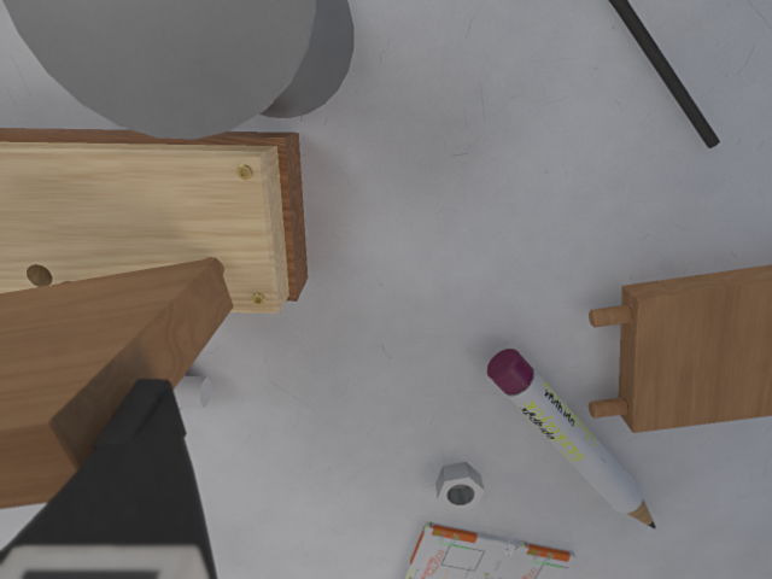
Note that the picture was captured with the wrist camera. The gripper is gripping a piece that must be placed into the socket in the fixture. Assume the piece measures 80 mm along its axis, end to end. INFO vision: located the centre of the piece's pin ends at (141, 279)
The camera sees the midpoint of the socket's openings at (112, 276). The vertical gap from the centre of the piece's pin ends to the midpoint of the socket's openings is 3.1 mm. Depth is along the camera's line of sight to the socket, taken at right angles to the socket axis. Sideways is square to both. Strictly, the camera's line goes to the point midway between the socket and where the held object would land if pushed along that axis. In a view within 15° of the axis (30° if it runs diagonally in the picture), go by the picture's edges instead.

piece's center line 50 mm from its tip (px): (20, 373)
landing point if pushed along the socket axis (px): (146, 275)
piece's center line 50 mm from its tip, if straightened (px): (18, 368)
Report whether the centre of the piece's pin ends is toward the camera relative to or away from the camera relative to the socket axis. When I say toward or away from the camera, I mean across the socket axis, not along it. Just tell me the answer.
toward
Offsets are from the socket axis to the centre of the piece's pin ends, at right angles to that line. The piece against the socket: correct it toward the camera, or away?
away
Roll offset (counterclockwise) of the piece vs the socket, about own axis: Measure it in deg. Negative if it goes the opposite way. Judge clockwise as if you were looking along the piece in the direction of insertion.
11
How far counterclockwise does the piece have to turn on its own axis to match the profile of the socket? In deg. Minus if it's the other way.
-11
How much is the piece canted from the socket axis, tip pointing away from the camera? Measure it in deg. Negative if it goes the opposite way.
-1
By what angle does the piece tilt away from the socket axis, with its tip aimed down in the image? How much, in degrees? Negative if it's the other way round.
-1
